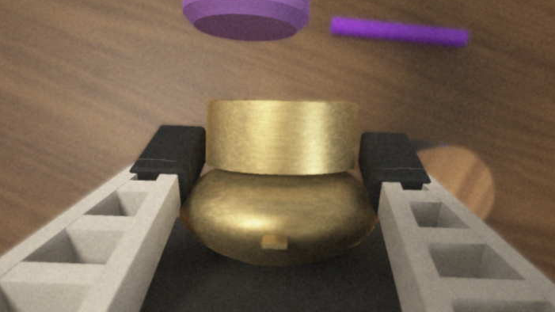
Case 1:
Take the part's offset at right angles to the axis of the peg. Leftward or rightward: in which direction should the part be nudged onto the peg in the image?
Leftward

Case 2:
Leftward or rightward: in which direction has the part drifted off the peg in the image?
Rightward

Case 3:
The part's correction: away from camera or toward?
Toward the camera.

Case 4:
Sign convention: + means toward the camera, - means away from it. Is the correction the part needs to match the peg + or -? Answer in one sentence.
The correction is +.

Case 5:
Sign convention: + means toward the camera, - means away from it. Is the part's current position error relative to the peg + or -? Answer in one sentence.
The error is -.

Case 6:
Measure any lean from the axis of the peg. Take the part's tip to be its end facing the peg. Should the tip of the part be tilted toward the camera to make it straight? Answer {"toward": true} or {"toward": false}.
{"toward": false}

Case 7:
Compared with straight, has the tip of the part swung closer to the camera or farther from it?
closer
